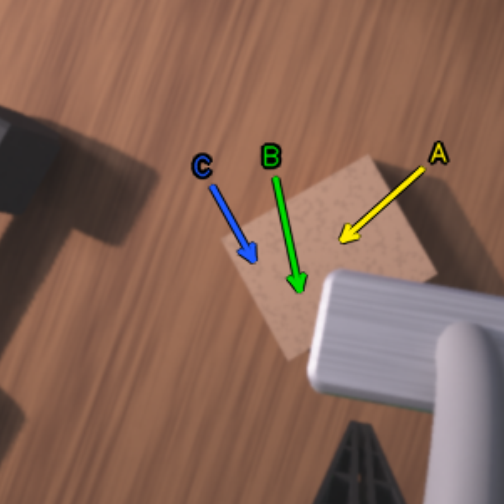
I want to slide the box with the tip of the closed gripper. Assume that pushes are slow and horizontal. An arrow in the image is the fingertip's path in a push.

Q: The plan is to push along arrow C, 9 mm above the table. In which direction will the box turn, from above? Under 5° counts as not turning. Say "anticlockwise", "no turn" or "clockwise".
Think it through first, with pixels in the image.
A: The push goes from (212, 187) to (253, 259).
In the image, it goes mostly down.
The center of mass is at (330, 252).
The push's line passes left of the center of mass.
Pushing down, left of the center of mass, turns it counterclockwise.
Answer: anticlockwise
